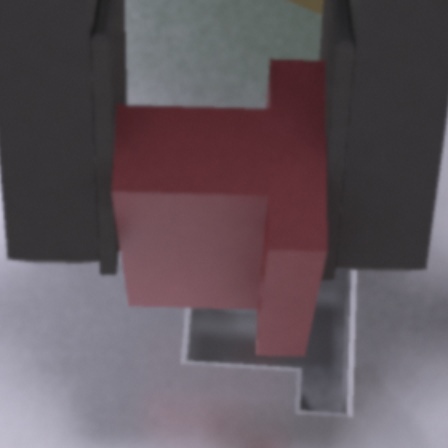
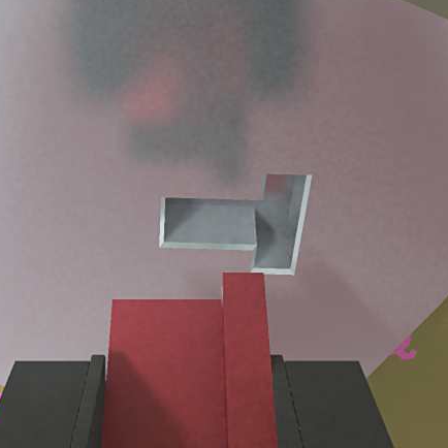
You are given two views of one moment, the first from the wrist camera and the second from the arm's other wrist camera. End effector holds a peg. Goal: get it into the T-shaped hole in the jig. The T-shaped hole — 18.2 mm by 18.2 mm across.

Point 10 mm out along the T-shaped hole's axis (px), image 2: (234, 281)

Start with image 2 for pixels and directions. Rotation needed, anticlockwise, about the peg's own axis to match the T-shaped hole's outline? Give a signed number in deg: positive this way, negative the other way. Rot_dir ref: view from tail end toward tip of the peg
-3

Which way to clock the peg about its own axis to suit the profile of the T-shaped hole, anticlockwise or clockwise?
Clockwise
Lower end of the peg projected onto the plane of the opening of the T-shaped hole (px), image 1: (216, 322)
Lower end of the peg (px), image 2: (186, 321)
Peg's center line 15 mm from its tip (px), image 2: (186, 429)
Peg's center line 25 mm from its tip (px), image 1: (219, 169)
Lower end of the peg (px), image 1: (217, 270)
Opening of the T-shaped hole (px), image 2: (231, 225)
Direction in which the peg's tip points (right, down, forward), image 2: [0.00, -0.66, 0.75]
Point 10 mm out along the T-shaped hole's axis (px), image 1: (273, 298)

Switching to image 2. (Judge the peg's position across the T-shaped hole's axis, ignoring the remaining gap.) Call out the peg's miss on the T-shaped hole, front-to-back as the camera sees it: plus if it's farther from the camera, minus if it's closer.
-0.7 mm

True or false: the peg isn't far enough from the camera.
True
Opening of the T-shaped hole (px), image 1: (269, 327)
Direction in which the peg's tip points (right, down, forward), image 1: [-0.03, 0.42, 0.91]
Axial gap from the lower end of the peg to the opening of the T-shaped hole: 16.8 mm
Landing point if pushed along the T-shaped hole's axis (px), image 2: (186, 222)
